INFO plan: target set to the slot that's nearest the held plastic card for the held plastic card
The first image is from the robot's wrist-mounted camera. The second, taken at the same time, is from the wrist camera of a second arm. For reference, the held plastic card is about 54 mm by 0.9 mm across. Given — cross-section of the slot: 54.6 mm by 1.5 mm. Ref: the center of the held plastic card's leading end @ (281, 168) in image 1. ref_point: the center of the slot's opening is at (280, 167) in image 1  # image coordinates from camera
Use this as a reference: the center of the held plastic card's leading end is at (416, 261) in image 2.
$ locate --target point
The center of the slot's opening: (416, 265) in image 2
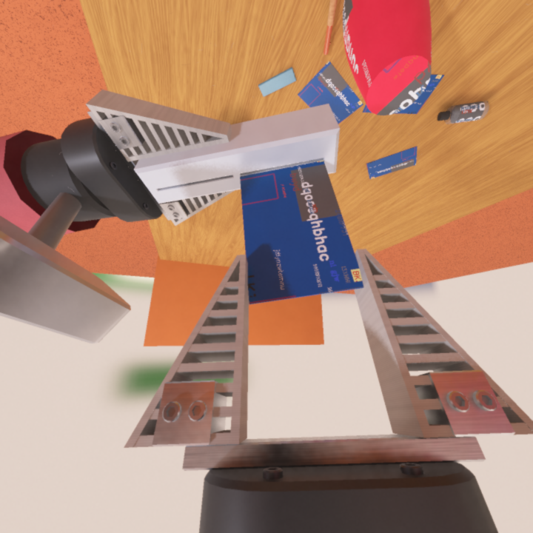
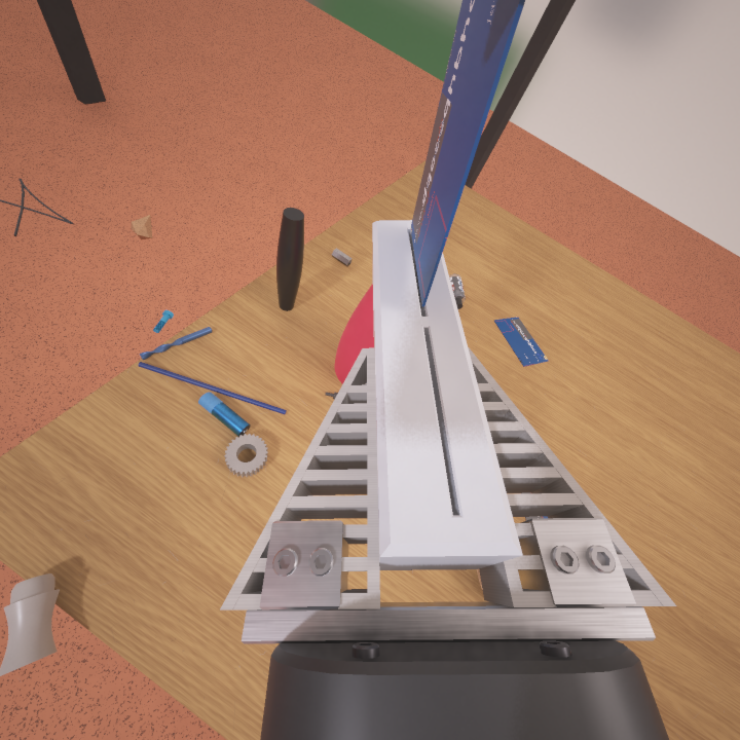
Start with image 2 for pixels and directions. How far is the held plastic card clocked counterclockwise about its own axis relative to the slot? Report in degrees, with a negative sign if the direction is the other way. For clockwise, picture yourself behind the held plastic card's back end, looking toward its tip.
-2
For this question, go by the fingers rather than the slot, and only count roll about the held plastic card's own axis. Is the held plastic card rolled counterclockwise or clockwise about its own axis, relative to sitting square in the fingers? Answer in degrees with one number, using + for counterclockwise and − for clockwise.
6
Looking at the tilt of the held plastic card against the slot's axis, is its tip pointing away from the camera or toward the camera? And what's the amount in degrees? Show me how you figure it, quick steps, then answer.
If it were straight, the held plastic card would be seen about 57° from end-on
It's seen about 61° from end-on
Its back end leans 61 - 57 = 4° away from the camera, so its tip points toward the camera
Answer: toward, 4°
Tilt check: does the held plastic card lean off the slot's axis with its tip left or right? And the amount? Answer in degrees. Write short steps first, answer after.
Tip at (416, 261)
50 mm back along its center line: (465, 78)
If it were straight, that would be at (438, 78)
The difference has a component of 26.7 px right
At about 4.15 px/mm, that's 26.7 / 4.15 = 6.4 mm
Its back end leans asin(6.4 / 50) = 7° that way, so its tip points left
Answer: left, 7°
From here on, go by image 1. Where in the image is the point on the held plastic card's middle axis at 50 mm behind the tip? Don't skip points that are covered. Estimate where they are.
(293, 232)
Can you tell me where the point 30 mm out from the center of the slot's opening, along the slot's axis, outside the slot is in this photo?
(284, 197)
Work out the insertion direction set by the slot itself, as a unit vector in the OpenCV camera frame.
[-0.03, -0.83, 0.56]
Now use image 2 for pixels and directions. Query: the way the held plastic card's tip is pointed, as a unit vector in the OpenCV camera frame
[-0.13, 0.64, 0.76]
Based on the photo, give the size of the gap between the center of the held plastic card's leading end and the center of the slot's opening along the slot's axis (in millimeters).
1.7 mm
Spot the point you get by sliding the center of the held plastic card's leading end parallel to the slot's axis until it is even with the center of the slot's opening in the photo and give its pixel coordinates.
(415, 265)
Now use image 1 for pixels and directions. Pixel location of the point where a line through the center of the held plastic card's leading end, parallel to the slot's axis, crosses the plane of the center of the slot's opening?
(280, 167)
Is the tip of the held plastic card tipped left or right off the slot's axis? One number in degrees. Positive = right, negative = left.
-3
